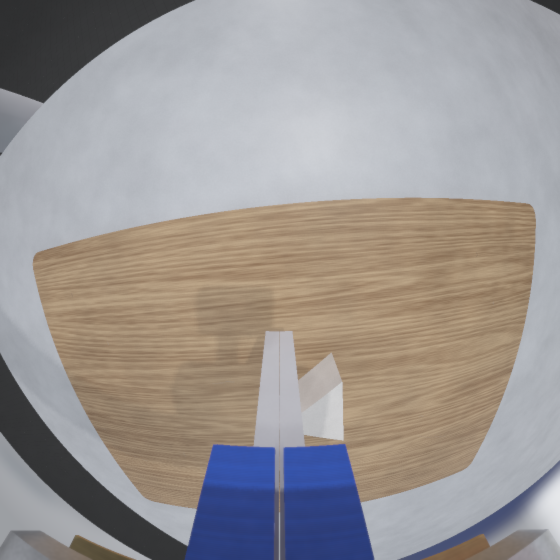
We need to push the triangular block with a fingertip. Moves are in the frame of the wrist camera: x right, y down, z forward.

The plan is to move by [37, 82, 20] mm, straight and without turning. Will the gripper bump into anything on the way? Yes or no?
Yes

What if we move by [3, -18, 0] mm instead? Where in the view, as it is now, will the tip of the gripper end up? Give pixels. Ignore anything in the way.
[284, 306]

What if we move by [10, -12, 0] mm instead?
[296, 316]

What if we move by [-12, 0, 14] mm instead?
[258, 332]

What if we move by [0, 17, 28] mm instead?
[279, 353]

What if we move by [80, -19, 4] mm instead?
[410, 301]

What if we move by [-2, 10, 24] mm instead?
[276, 344]
